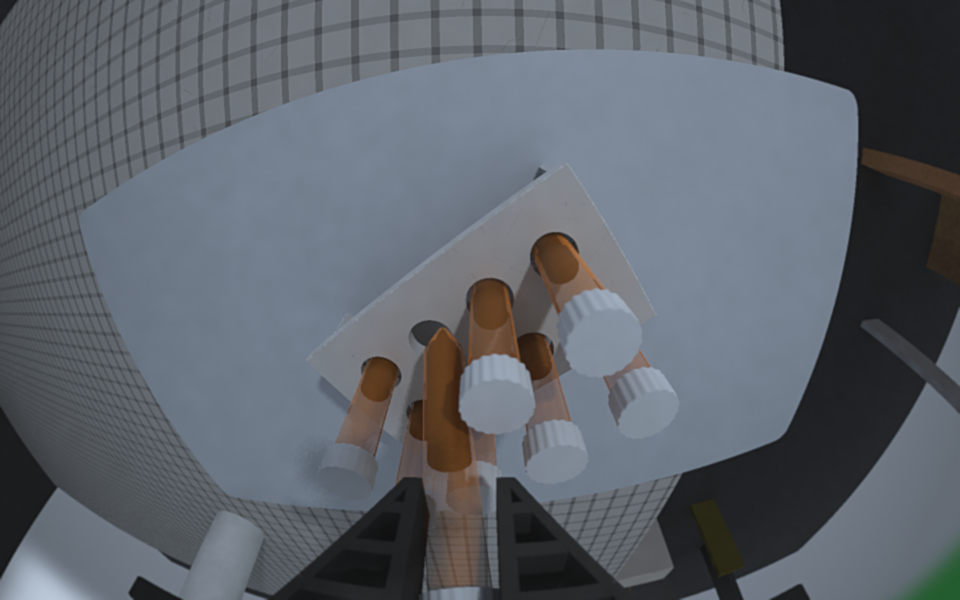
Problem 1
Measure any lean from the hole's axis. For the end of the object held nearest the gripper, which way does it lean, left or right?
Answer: right
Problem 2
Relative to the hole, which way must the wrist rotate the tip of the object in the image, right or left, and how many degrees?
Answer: Right, 7 degrees
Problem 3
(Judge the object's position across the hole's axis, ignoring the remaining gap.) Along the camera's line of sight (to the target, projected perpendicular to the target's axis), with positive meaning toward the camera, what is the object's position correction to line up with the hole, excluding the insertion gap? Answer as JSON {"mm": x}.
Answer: {"mm": -5.3}
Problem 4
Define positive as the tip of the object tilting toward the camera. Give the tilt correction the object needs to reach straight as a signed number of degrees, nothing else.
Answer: -6
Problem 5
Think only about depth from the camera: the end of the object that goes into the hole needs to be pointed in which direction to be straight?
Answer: Away from the camera
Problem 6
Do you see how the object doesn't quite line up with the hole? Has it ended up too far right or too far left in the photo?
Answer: It's ended up too far right.
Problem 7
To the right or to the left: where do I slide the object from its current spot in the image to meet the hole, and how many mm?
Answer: To the left, 3.8 mm
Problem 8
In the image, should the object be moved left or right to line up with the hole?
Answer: Left
